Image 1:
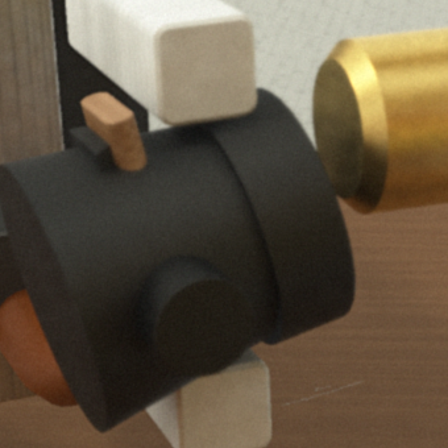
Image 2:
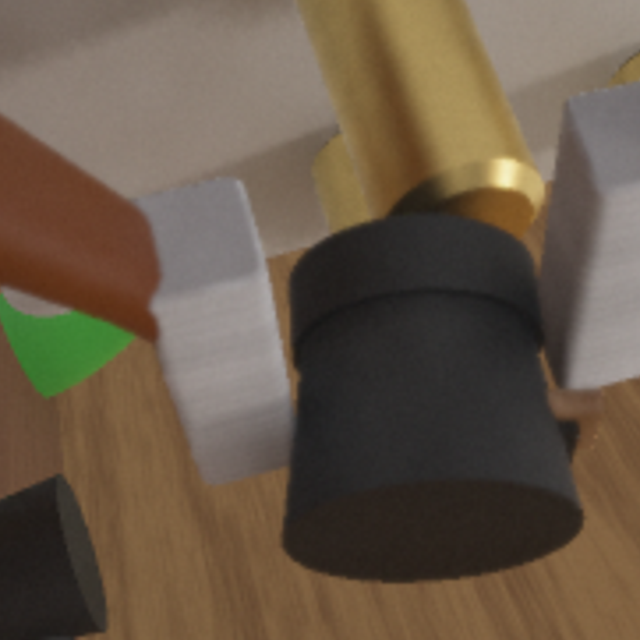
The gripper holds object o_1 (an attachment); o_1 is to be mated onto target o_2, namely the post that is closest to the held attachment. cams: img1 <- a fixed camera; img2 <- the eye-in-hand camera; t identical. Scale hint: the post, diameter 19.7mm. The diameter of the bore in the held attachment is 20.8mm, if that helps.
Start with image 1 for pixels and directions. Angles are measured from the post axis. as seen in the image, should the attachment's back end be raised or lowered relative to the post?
it should be raised.

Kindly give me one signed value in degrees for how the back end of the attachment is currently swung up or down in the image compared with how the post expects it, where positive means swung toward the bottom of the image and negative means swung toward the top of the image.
+13.0°

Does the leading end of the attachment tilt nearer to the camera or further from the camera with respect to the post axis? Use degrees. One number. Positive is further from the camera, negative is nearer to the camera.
-1.5

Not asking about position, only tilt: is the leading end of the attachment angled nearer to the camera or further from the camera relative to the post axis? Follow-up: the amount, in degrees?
nearer, 1.5°

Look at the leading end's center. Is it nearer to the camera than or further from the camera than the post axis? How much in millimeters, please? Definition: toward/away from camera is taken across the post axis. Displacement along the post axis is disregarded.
further, 2.8 mm

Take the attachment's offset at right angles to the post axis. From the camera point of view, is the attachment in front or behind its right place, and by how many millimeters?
Behind, 2.8 mm
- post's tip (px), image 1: (337, 129)
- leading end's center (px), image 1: (299, 202)
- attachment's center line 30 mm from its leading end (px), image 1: (51, 298)
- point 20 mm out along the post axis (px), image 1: (164, 150)
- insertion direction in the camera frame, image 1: [0.95, -0.13, 0.28]
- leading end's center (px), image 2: (411, 279)
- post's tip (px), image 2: (468, 230)
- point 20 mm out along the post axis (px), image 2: (525, 379)
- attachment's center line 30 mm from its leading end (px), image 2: (433, 534)
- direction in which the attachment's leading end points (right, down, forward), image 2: [-0.07, -0.91, 0.40]
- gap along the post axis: 4.5 mm
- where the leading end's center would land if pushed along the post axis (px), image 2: (400, 247)
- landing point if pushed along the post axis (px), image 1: (337, 197)
